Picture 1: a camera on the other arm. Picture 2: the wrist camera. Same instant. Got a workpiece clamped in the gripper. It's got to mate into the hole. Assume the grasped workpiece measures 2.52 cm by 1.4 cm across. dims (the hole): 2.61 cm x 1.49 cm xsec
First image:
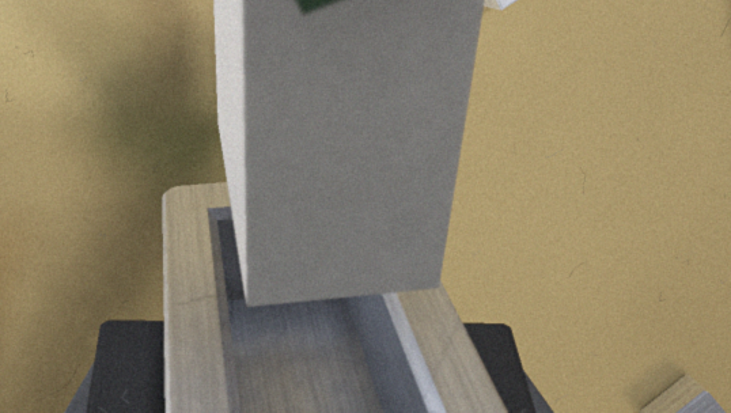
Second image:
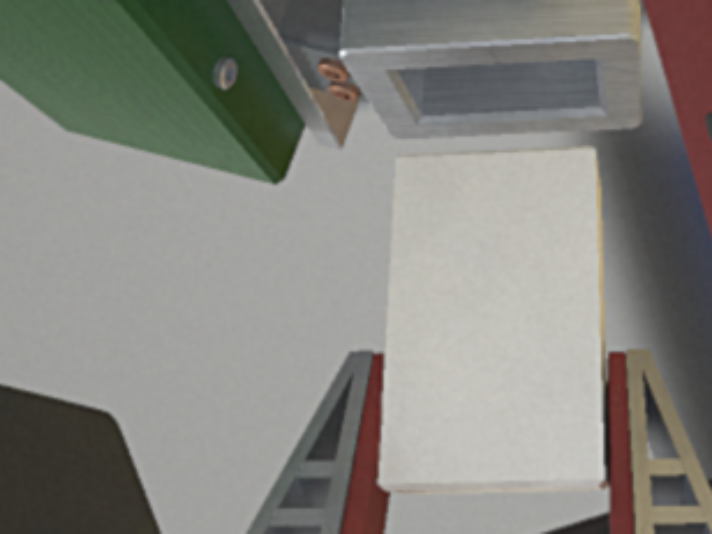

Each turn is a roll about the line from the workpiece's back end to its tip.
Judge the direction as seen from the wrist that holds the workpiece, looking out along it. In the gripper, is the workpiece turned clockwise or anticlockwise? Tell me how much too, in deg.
Anticlockwise, 4.3 degrees
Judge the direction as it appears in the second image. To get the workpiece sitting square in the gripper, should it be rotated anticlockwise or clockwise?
Clockwise
